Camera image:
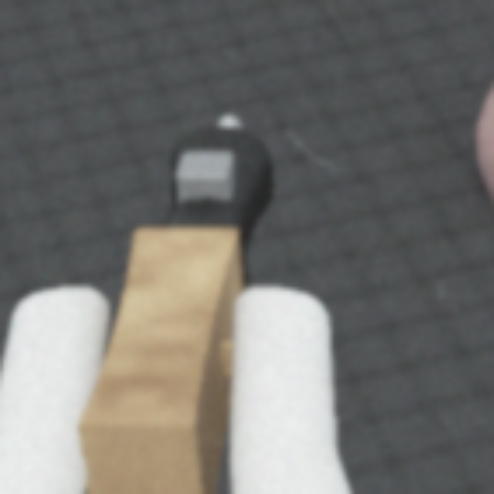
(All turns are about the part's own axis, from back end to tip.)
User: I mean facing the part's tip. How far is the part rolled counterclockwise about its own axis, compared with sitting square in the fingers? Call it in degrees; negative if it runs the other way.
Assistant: -5
